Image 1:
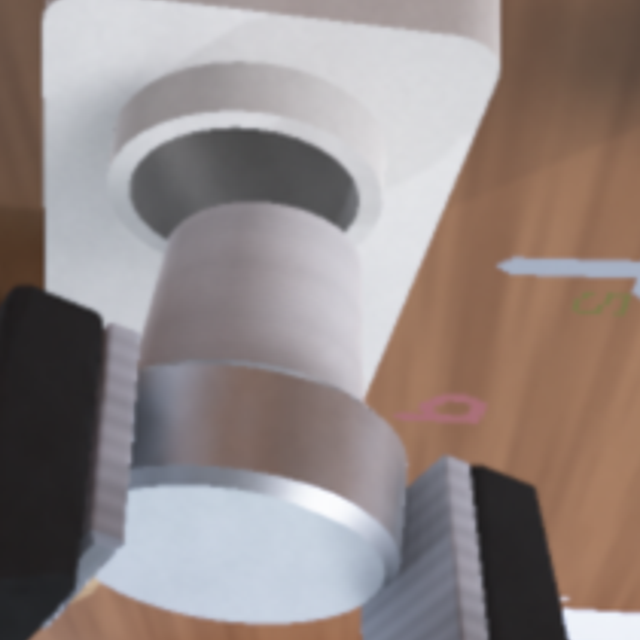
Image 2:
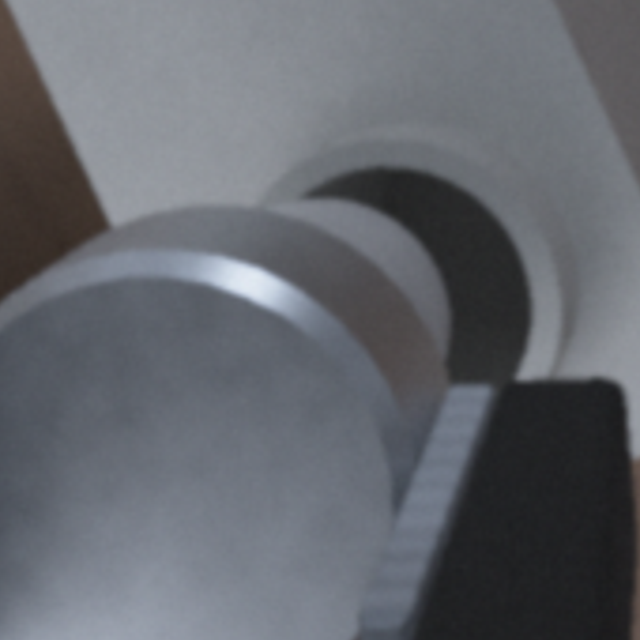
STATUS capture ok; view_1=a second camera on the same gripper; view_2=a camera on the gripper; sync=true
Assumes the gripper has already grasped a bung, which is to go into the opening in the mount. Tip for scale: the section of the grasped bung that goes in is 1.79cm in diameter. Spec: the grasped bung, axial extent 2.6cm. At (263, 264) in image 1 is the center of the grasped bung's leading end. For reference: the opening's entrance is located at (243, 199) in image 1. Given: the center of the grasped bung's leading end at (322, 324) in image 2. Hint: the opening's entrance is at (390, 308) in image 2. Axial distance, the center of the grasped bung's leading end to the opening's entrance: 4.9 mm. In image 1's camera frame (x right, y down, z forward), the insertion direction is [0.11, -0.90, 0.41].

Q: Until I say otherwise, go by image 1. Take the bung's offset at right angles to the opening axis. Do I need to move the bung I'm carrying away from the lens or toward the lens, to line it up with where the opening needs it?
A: I need to move it toward the lens.
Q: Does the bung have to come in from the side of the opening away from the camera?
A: Yes
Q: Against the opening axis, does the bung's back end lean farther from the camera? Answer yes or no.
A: No
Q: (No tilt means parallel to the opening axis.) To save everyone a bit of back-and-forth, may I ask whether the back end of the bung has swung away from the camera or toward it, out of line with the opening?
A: Toward
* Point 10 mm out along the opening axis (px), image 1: (233, 306)
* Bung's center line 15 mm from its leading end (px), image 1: (241, 426)
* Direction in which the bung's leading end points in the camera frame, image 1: [0.15, -0.88, 0.46]
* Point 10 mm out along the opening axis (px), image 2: (333, 361)
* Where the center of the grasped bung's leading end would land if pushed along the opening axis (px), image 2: (350, 300)
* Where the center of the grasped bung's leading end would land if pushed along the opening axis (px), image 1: (267, 213)
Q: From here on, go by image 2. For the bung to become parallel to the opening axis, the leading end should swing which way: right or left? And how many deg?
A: 4° right
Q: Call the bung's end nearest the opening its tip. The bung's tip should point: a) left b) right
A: b
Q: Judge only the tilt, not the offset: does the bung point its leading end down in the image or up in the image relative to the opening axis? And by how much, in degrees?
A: 1° up
